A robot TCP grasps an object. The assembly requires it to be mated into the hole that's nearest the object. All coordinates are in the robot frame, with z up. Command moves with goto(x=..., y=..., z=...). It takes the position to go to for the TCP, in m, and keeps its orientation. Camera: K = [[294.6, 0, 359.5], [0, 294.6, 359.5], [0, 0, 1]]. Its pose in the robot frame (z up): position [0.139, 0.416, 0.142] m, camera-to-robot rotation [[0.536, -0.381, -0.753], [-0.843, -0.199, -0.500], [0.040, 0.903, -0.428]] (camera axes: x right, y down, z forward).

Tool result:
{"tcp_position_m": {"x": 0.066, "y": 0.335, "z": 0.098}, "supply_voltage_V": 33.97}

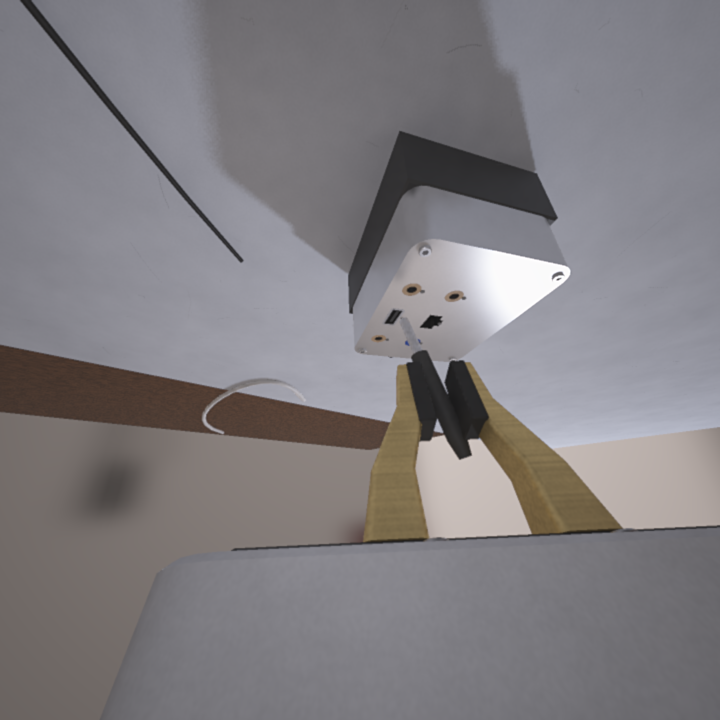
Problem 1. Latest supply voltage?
33.97 V

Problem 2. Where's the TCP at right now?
{"x": 0.066, "y": 0.335, "z": 0.098}

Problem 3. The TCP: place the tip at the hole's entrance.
goto(x=0.073, y=0.335, z=0.087)
